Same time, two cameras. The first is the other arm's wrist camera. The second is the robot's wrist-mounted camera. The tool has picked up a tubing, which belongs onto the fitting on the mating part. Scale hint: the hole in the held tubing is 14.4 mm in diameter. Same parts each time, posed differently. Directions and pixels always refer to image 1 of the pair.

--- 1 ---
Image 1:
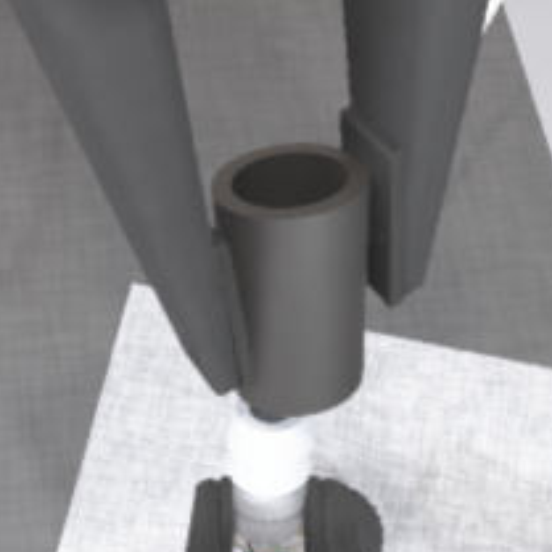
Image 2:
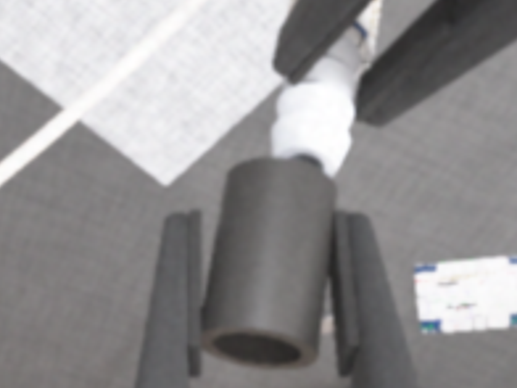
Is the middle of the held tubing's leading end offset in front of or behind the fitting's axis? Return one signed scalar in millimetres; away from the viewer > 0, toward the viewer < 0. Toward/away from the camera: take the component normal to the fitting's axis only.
1

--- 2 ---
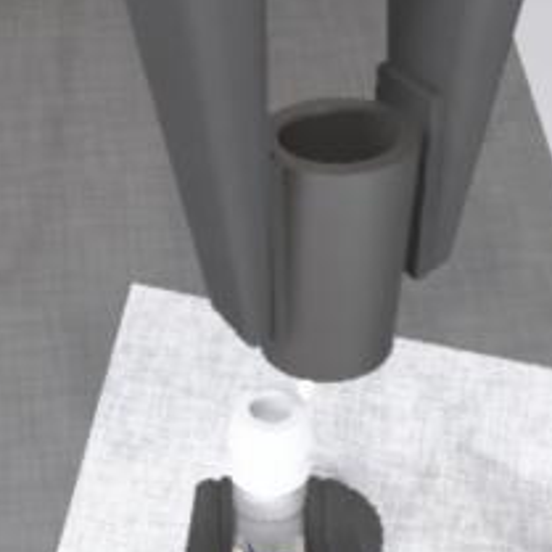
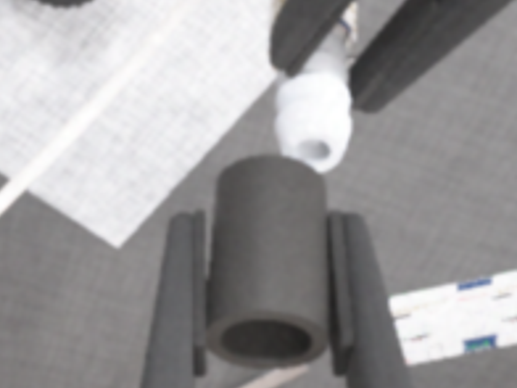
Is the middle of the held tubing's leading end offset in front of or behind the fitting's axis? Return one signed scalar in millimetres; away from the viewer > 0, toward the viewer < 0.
3

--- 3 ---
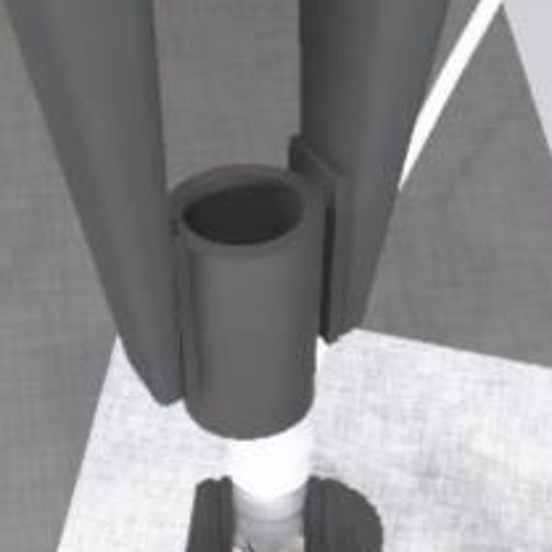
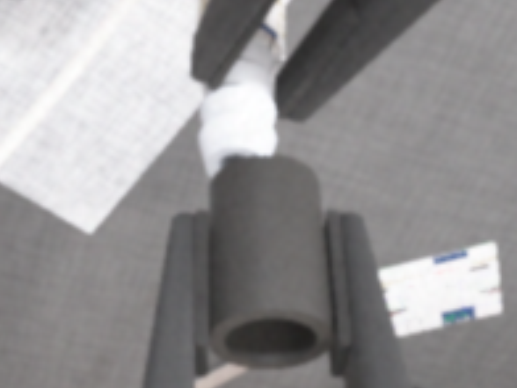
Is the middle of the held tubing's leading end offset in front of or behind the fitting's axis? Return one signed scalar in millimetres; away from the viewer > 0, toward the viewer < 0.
-4
